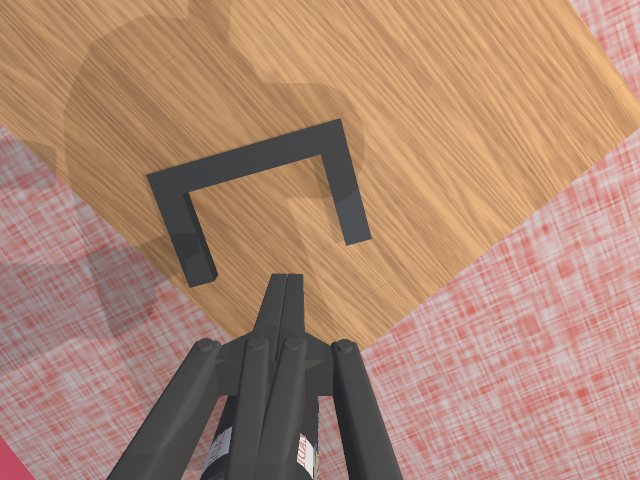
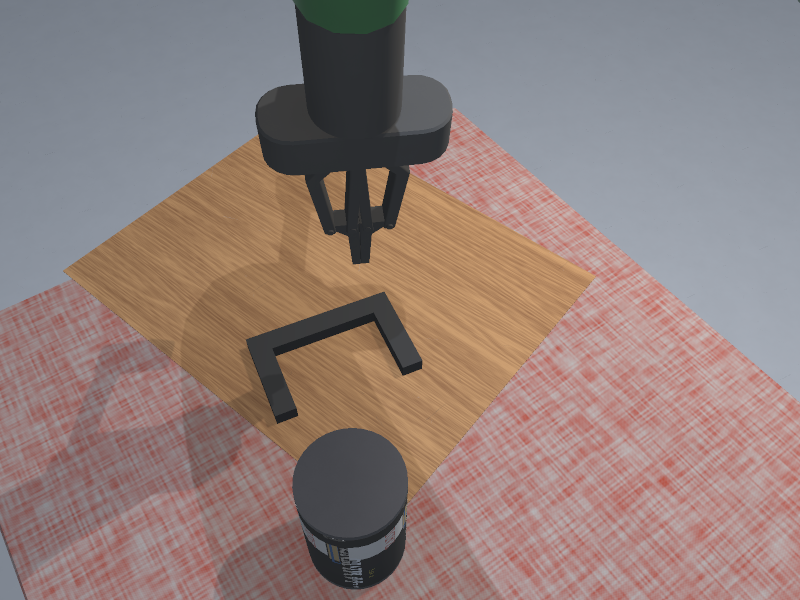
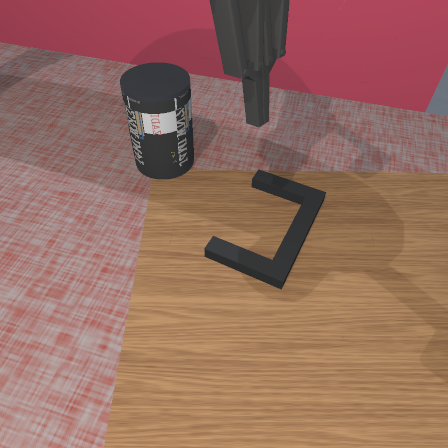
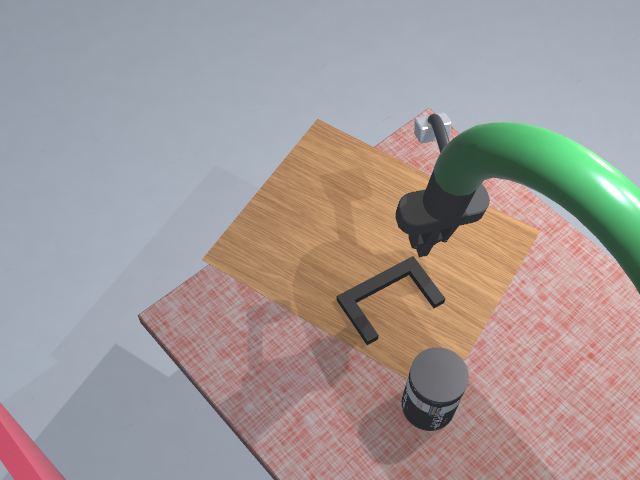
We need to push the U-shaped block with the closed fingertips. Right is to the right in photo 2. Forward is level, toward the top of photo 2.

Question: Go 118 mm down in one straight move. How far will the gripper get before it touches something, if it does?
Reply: All the way
